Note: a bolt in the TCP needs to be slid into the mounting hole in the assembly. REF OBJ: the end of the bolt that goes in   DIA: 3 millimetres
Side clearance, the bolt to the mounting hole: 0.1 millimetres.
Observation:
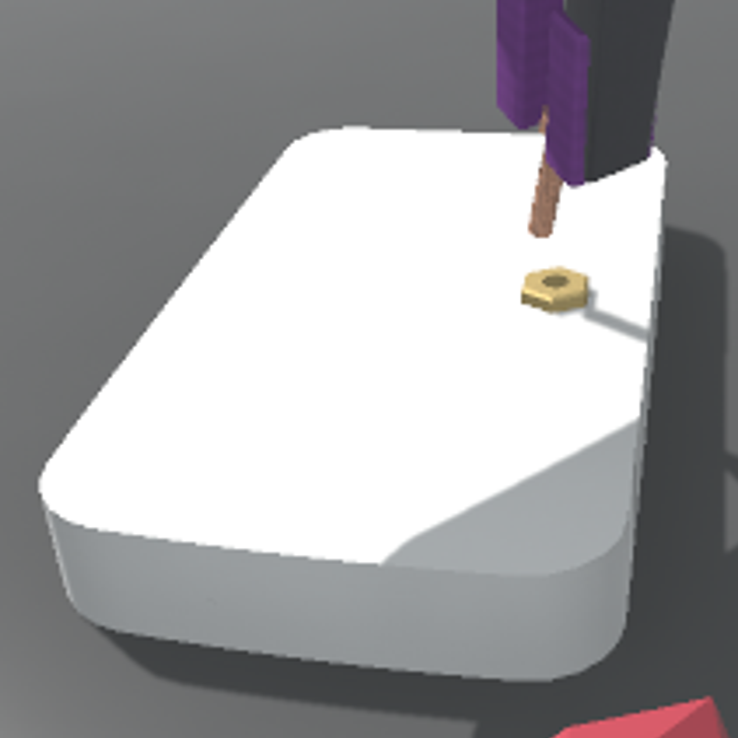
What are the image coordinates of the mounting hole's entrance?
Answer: (555, 281)
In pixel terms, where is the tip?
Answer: (539, 230)
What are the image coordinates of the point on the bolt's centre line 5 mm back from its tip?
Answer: (546, 198)
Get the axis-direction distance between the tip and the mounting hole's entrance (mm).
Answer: 7.0 mm
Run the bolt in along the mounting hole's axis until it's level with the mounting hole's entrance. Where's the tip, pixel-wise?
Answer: (540, 283)
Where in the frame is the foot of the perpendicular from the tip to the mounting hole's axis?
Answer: (555, 228)
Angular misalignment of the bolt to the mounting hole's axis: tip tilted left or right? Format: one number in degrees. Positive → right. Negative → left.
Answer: -9.8
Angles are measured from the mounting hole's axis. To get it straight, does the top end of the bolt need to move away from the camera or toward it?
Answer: Away
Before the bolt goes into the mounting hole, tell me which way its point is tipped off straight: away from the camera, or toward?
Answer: Away
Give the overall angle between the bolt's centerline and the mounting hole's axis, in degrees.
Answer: 18.0 degrees
